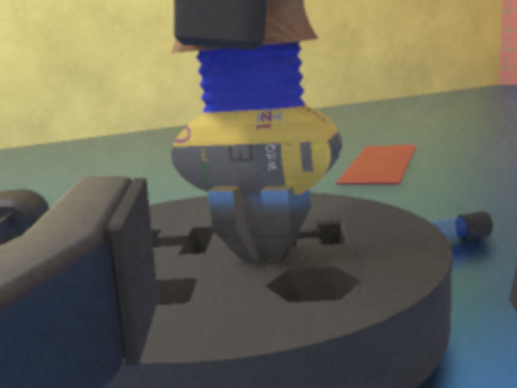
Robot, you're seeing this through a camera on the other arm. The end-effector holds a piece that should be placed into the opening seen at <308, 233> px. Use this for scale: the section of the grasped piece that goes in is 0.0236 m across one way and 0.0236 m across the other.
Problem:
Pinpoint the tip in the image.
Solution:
[267, 257]

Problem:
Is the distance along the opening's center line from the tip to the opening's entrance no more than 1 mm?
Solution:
Yes

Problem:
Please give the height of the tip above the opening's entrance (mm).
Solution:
0.7

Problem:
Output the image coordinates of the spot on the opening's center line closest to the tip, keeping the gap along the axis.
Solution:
[308, 231]

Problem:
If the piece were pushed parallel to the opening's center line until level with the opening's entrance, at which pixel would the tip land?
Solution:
[267, 259]

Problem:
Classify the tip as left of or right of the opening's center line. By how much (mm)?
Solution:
13.8 mm left

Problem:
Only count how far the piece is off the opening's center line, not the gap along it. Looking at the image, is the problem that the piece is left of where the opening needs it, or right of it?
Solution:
It's left of it.

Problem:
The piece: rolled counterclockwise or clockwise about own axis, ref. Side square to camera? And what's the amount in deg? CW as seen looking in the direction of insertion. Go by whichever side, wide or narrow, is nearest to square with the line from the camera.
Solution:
20° clockwise

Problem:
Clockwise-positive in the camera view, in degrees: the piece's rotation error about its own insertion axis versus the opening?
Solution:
16°

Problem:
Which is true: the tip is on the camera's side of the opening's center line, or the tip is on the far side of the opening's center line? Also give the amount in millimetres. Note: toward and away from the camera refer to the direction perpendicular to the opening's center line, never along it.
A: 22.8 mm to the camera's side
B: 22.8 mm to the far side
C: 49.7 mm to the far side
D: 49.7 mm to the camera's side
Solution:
A

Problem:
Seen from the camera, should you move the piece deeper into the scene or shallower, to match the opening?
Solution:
Deeper

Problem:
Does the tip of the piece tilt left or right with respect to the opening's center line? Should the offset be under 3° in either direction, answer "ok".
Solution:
ok

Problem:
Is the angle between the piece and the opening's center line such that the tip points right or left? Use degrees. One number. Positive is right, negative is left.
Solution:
+1

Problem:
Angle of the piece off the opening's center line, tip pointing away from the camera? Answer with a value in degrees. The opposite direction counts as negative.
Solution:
0
